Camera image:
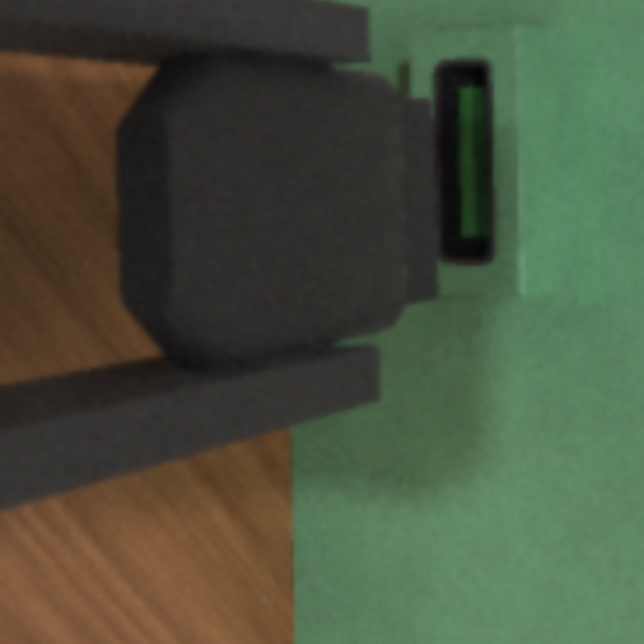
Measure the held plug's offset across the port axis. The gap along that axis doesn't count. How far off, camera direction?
0.7 mm too far from the camera.
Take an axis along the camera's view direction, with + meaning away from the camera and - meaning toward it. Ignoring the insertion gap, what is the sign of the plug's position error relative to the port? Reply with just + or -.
+
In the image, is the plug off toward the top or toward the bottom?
Bottom
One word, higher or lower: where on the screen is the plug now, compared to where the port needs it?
lower
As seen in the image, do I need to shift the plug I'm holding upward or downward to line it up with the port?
upward
